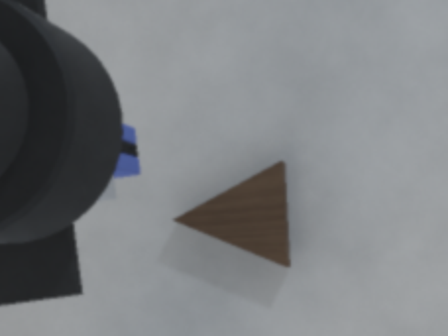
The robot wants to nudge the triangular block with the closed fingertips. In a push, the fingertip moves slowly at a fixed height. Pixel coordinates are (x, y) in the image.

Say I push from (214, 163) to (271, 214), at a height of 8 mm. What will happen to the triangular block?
It slides, and turns clockwise by about 20° (seen from above).
